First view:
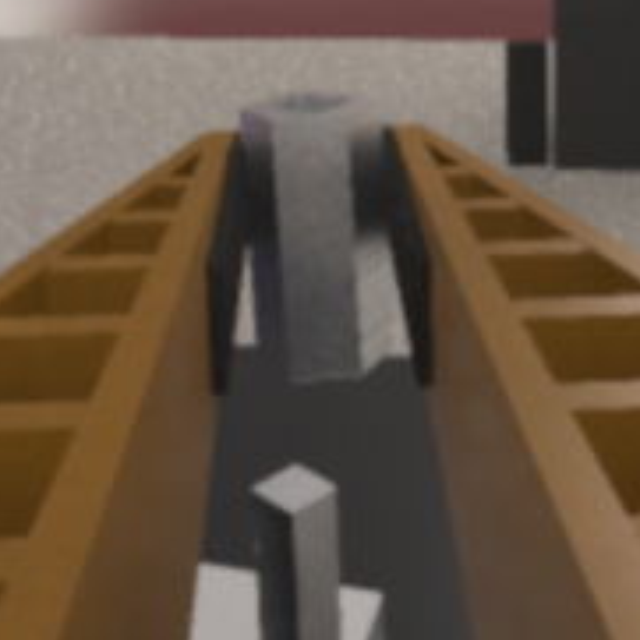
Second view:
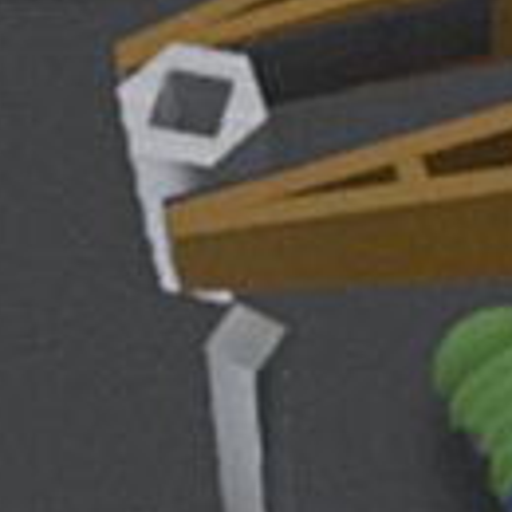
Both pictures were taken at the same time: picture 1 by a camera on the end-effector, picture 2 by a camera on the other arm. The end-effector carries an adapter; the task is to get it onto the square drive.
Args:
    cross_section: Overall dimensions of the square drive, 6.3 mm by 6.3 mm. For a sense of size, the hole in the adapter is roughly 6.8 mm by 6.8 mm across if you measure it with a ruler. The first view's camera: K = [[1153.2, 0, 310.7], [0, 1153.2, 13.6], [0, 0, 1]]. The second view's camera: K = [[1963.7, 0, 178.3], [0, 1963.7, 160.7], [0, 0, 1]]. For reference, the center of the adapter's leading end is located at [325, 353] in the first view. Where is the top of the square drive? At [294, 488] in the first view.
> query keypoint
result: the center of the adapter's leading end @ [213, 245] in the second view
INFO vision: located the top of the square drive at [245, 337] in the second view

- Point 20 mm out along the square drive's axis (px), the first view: [286, 303]
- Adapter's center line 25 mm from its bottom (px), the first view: [309, 113]
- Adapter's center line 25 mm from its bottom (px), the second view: [192, 109]
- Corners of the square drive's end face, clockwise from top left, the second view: [236, 302], [286, 328], [255, 373], [204, 346]
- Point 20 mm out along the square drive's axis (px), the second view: [238, 237]
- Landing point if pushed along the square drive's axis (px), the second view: [220, 312]
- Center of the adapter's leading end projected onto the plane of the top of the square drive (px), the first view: [330, 476]
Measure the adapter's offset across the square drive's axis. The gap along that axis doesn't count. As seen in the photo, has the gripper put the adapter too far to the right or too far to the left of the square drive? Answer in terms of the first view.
It has put it too far to the right.
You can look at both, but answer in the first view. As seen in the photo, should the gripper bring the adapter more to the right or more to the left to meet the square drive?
It should bring it more to the left.
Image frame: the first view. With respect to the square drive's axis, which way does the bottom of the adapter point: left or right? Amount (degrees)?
Right, 2 degrees
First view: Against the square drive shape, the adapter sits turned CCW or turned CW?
CCW
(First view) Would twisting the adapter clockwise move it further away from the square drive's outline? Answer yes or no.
No
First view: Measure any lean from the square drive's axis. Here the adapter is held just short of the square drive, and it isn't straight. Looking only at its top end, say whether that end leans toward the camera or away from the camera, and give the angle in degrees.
Away from the camera, 2°
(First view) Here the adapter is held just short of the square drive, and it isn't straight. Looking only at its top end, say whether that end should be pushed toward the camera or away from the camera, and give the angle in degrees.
Toward the camera, 2°
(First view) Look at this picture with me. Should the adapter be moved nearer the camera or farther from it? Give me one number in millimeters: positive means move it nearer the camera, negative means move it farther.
+1.8 mm
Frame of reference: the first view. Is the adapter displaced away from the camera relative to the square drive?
Yes
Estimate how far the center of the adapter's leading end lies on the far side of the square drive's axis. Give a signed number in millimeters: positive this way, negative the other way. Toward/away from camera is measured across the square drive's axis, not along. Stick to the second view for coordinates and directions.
3.3
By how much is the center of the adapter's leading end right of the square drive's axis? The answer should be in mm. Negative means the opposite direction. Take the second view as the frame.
-2.5
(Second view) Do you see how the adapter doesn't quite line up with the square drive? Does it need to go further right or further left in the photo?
It needs to go further right.
